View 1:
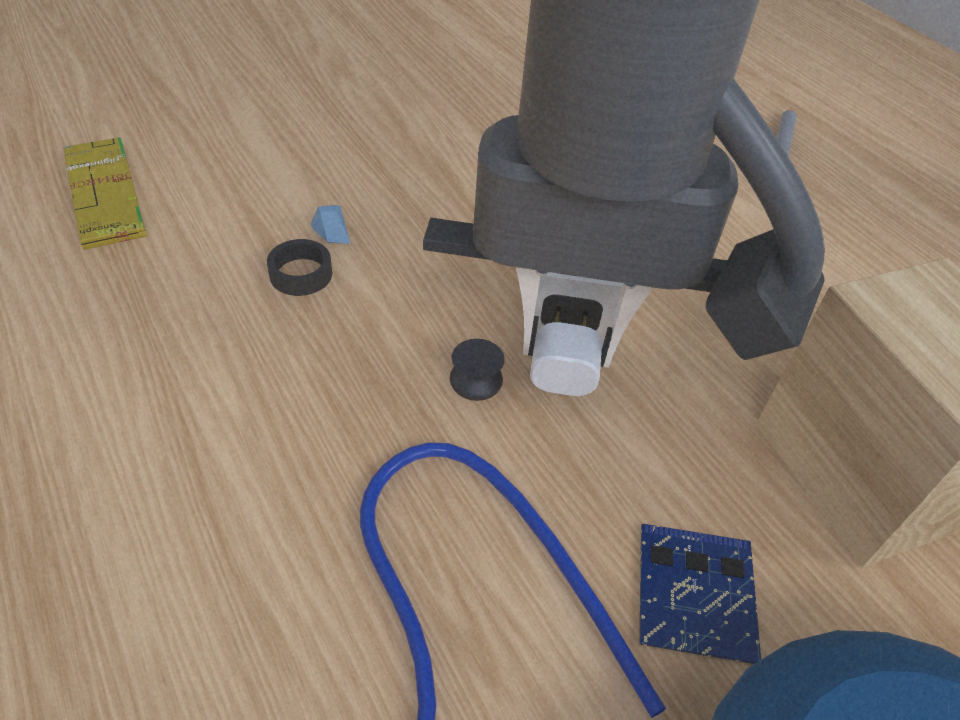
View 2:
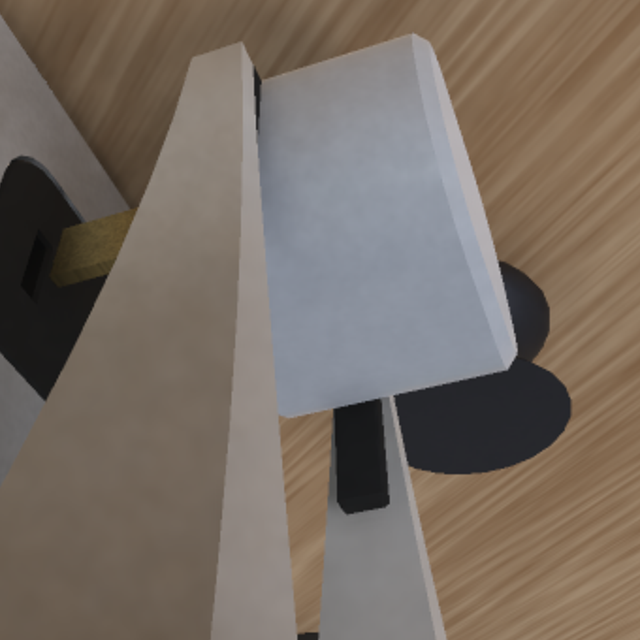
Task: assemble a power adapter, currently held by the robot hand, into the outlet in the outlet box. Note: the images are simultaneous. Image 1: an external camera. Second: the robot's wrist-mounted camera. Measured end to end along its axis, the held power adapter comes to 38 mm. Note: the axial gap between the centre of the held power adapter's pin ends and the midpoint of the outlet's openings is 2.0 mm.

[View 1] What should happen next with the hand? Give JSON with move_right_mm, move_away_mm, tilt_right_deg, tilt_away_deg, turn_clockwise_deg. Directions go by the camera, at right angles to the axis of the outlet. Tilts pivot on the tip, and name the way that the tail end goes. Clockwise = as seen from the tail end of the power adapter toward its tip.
{"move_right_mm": 0.0, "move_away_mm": -0.2, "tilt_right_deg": 0, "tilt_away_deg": 0, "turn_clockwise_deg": 0}
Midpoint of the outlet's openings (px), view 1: (571, 314)
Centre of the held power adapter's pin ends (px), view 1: (570, 317)
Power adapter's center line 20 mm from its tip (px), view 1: (567, 348)
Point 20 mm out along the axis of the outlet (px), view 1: (568, 344)
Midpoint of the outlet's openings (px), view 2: (71, 308)
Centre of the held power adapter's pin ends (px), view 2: (90, 302)
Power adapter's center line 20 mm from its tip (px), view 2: (283, 251)
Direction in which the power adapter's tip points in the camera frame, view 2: [-0.94, 0.26, 0.23]
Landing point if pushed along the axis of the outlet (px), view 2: (72, 307)
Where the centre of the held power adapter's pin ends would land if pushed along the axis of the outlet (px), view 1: (571, 314)
